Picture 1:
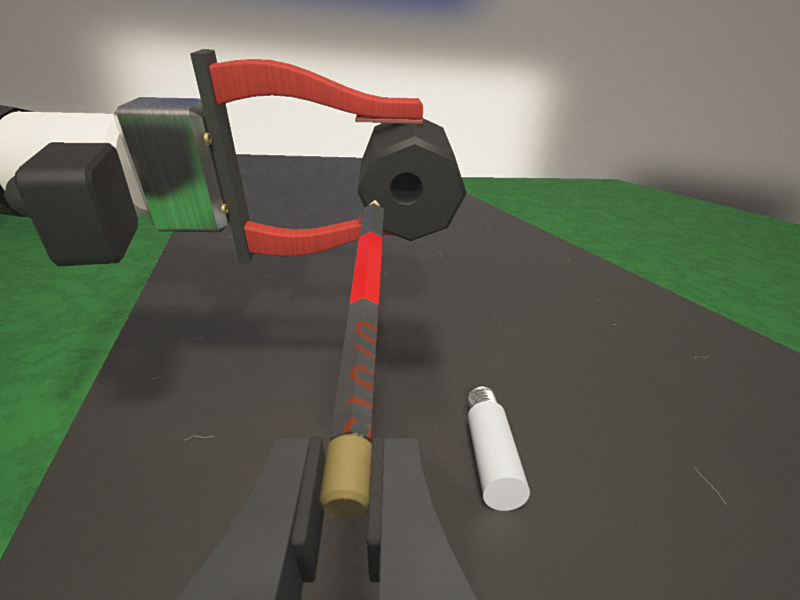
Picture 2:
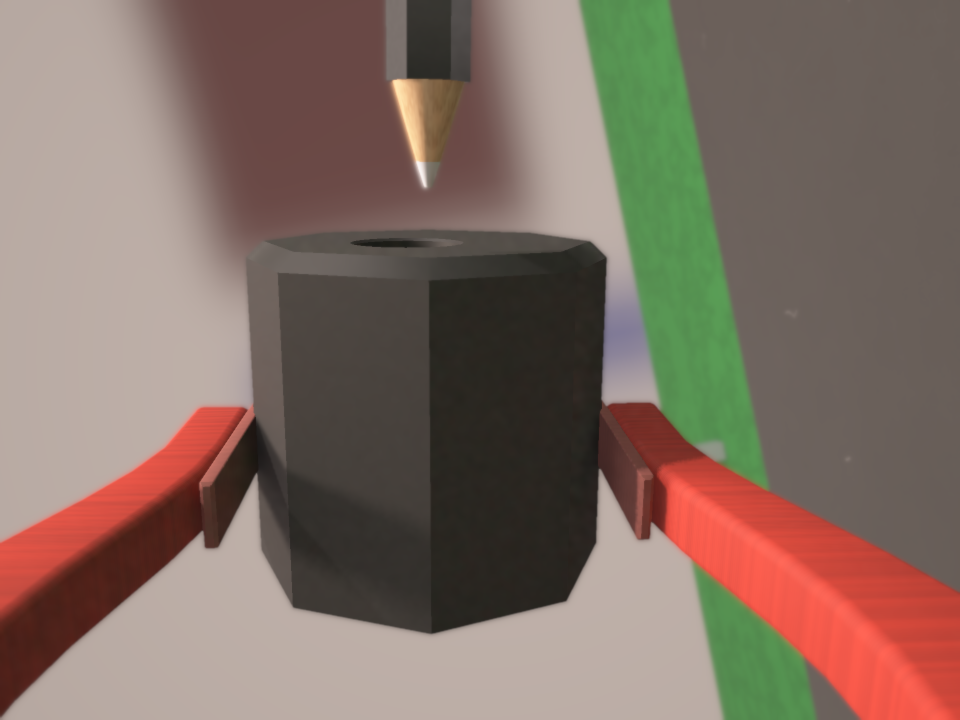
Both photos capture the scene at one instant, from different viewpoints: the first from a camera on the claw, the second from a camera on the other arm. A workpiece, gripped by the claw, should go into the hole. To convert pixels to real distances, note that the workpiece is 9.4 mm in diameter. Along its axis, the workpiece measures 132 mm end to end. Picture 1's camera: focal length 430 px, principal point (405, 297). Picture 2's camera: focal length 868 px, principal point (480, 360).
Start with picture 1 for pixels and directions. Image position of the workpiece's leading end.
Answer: (375, 201)
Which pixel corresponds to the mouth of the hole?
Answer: (406, 188)
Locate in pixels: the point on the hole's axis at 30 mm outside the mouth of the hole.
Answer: (409, 219)
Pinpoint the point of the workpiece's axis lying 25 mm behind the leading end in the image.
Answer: (372, 229)
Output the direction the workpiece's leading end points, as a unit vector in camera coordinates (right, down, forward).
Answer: [-0.02, -0.60, 0.80]
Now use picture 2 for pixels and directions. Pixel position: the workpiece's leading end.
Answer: (428, 187)
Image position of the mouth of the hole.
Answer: (407, 242)
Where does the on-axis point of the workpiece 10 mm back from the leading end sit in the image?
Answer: (428, 96)
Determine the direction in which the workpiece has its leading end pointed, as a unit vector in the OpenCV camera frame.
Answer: [-0.02, 0.97, 0.24]
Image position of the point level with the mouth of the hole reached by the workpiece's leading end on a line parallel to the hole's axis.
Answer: (428, 252)
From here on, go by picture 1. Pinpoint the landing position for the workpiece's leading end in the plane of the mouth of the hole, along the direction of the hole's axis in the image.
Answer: (375, 194)
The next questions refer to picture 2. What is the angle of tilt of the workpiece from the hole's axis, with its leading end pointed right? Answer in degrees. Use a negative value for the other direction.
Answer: -1
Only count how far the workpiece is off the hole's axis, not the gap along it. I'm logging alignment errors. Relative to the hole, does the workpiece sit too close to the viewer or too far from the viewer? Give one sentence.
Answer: It sits too close to the viewer.
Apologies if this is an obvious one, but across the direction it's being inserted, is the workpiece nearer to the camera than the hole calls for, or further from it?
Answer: nearer
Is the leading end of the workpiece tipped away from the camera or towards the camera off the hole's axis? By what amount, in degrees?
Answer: 2° away
